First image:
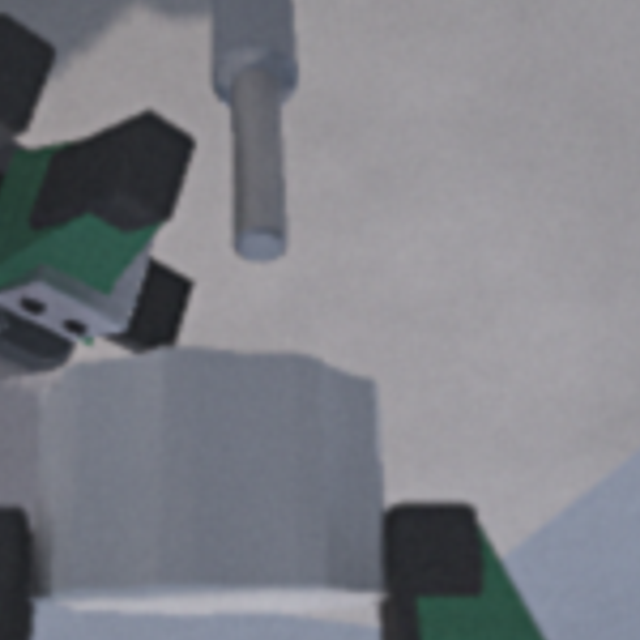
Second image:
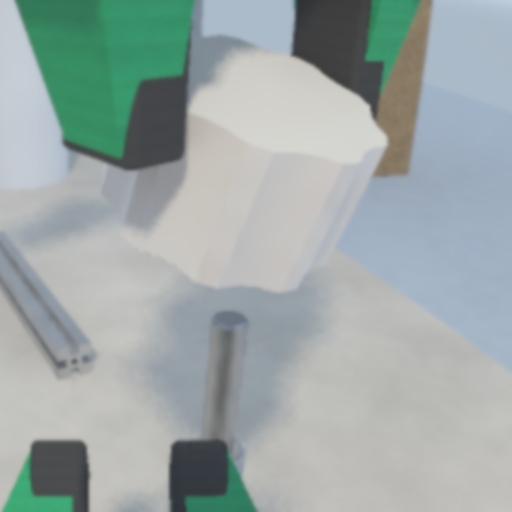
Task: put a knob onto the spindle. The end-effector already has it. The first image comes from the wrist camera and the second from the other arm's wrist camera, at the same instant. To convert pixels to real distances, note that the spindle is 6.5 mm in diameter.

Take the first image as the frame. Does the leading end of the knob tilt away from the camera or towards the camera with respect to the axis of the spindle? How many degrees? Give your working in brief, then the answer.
If it were straight, the knob would be seen about 56° from end-on
It's seen about 75° from end-on
Its back end leans 75 - 56 = 19° away from the camera, so its leading end points towards the camera
Answer: Towards, 19°
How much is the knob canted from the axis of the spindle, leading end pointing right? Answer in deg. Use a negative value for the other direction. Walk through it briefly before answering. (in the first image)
Leading end at (211, 394)
20 mm back along its center line: (210, 585)
If it were straight, that would be at (212, 567)
The difference has a component of 3.8 px left
At about 10.11 px/mm, that's 3.8 / 10.11 = 0.4 mm
Its back end leans asin(0.4 / 20) = 1° that way, so its leading end points right
Answer: 1
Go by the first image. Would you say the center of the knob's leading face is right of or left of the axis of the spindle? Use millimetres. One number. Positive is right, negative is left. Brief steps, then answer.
Leading end at (211, 394), spindle at (261, 249)
Gap along the axis ≈ 20.3 mm
Pushed straight on, it lands at (211, 250)
Its miss has a component of 49.5 px left
Scale that way ≈ 8.52 px/mm
Offset = 49.5 / 8.52 = 5.8 mm
Answer: -5.8
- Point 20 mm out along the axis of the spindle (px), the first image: (266, 390)
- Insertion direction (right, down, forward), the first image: [-0.02, -0.81, 0.59]
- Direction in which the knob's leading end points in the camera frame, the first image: [0.00, -0.95, 0.30]
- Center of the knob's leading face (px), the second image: (217, 213)
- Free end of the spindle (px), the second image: (230, 317)
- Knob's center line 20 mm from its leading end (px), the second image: (261, 98)
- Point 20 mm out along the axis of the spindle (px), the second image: (240, 206)
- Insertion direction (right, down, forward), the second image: [-0.04, 0.86, 0.52]
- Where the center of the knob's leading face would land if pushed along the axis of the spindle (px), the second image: (208, 329)
